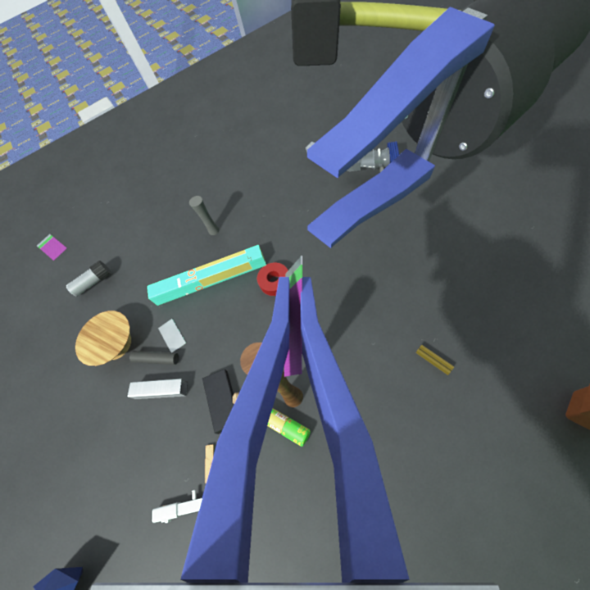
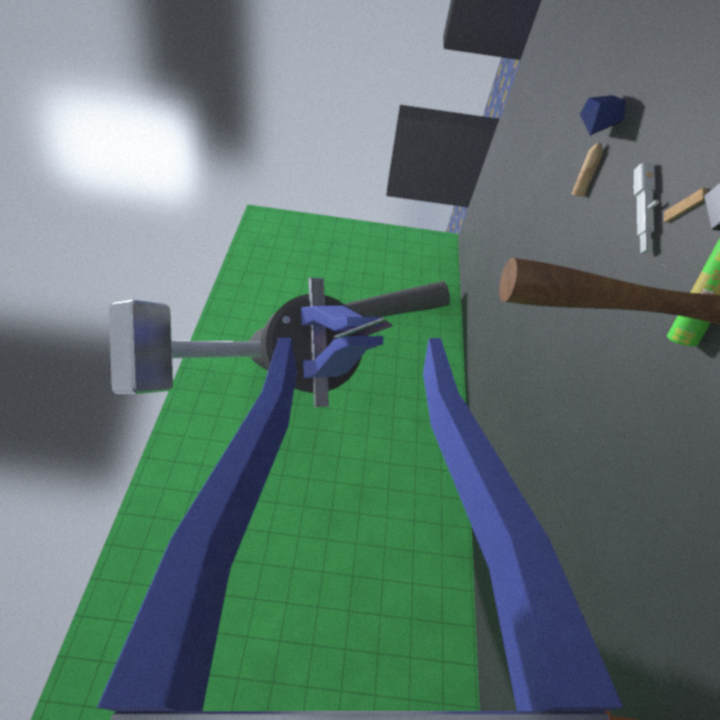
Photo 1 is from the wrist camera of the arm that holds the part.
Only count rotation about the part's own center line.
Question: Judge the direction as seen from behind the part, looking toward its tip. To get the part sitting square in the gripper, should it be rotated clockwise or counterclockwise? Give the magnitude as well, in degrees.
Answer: Counterclockwise, 18°
